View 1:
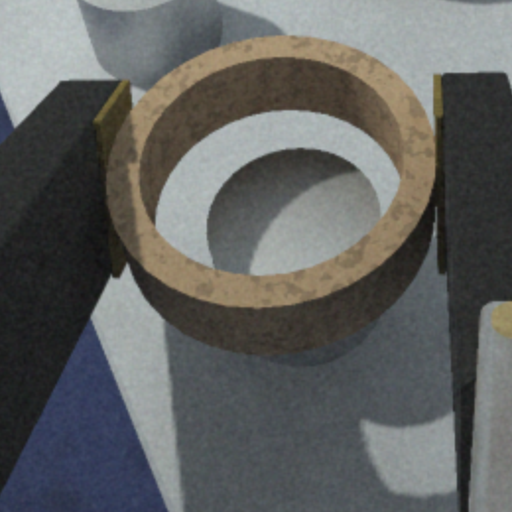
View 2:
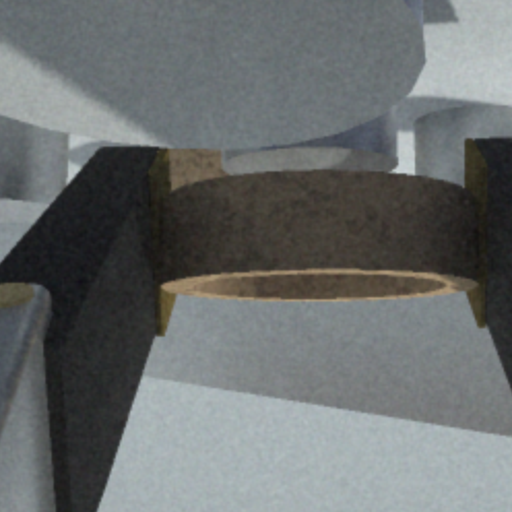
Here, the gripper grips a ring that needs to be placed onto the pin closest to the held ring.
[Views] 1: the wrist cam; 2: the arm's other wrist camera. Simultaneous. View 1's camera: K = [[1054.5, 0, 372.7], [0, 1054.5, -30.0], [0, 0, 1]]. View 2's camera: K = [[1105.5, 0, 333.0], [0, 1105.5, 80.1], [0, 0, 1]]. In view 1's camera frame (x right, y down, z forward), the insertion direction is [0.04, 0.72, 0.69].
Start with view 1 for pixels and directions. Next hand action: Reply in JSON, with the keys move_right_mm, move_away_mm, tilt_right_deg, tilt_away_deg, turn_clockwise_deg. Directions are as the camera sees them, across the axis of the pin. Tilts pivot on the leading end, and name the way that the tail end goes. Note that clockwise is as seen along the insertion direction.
{"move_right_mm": 1.6, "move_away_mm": 1.3, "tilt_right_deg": -1, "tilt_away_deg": 0, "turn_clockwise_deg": 0}

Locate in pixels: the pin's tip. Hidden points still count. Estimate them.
x=293, y=219

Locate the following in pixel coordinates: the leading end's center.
x=280, y=208

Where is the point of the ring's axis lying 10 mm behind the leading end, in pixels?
x=273, y=165

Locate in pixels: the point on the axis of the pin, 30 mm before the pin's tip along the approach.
x=270, y=81

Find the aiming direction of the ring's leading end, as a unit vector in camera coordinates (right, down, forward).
[0.03, 0.72, 0.69]

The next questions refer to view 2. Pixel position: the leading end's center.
x=319, y=200

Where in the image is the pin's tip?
x=310, y=166

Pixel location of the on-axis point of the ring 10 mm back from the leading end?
x=319, y=273

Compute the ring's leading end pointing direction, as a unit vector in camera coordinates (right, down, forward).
[-0.01, -0.96, 0.28]

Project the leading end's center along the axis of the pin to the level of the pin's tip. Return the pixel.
x=318, y=164

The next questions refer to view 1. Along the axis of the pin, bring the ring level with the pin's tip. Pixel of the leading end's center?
x=284, y=229

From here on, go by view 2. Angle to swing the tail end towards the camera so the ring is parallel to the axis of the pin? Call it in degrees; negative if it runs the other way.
0
